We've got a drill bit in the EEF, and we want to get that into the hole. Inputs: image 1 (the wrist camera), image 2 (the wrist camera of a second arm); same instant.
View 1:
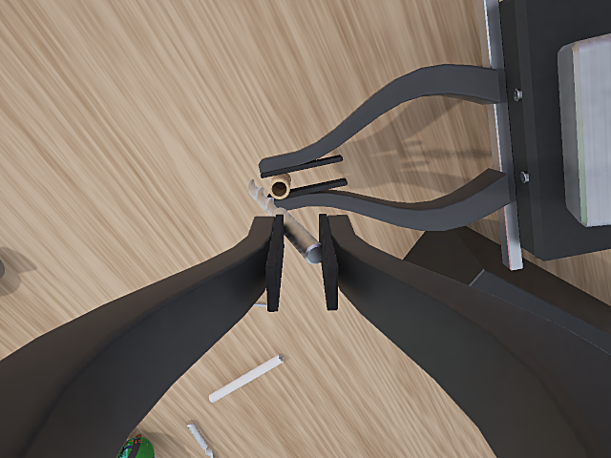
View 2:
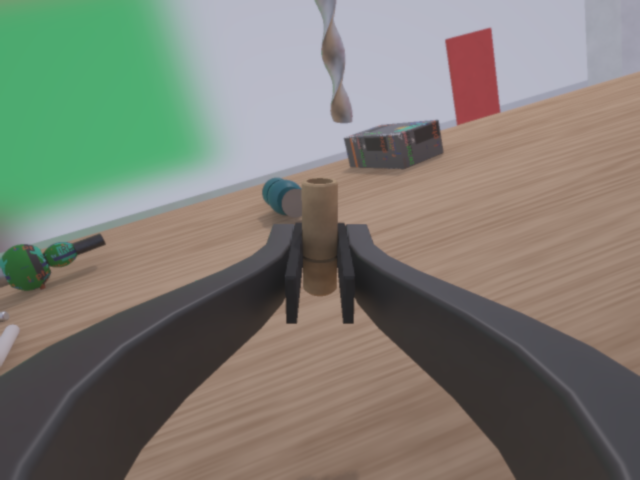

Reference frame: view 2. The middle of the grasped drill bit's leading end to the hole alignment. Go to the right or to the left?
Left
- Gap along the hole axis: 13 mm
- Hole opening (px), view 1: [279, 189]
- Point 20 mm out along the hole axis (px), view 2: [319, 93]
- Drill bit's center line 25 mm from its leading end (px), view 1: [267, 203]
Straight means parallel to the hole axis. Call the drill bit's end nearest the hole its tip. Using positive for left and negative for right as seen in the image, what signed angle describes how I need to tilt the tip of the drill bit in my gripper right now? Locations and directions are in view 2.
9°
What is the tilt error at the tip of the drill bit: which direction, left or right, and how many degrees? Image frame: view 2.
Right, 9°
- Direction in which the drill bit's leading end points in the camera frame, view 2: [0.16, 0.78, 0.61]
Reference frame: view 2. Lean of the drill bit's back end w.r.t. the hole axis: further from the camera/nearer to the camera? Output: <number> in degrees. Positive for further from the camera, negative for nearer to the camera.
-18
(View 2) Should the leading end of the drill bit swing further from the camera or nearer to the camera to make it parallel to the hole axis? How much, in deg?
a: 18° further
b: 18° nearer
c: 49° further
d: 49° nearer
b
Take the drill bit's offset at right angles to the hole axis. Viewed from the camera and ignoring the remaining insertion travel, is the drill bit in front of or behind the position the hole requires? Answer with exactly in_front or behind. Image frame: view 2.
behind
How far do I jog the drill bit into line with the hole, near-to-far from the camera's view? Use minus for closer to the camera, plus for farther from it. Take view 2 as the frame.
-10 mm
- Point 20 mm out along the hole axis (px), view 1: [276, 197]
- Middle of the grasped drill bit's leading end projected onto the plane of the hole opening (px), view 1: [254, 180]
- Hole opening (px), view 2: [319, 181]
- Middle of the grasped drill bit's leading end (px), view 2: [342, 121]
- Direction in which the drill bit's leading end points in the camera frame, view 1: [-0.34, -0.33, 0.88]
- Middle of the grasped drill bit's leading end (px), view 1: [250, 185]
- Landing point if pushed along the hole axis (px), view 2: [341, 172]
